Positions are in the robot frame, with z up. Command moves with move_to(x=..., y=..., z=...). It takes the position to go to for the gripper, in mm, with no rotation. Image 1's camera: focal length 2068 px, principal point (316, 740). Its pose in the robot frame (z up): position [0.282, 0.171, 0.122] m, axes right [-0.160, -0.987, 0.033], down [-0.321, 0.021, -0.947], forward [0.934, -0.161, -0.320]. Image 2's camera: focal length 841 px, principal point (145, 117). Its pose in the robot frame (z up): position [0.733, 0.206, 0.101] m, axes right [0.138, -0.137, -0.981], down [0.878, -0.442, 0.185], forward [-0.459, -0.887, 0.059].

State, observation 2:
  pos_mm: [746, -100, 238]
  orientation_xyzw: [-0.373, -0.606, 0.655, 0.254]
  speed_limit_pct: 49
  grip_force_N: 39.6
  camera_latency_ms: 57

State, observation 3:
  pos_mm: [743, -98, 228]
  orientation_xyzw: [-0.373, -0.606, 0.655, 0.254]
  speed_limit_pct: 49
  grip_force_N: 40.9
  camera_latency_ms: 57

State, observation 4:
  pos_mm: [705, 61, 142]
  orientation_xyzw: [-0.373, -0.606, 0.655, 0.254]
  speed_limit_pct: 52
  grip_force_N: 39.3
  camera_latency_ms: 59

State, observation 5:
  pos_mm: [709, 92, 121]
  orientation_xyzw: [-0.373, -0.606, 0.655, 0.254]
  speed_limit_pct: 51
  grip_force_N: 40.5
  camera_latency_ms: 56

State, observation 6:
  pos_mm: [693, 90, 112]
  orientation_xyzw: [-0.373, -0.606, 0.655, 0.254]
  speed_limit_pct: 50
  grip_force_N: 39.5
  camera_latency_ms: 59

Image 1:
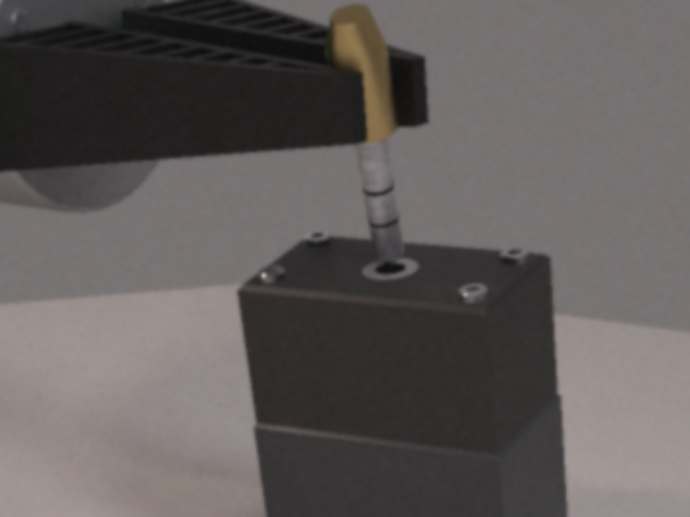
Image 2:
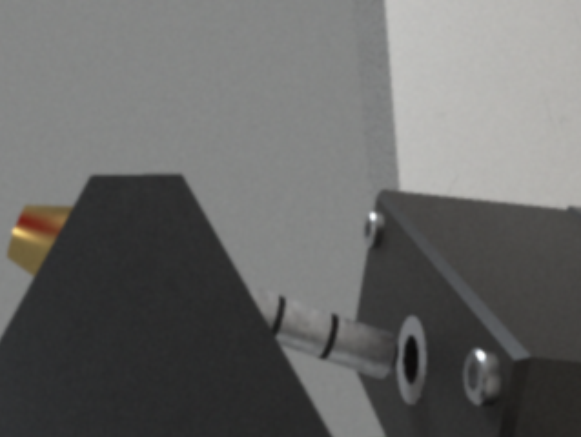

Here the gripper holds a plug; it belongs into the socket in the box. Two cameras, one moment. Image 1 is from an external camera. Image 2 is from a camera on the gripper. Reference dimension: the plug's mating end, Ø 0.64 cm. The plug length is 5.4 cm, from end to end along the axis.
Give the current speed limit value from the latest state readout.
50%

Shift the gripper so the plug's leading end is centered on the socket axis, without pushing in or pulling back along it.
move_to(x=693, y=90, z=112)

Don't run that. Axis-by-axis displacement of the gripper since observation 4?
[-12, 29, -30]
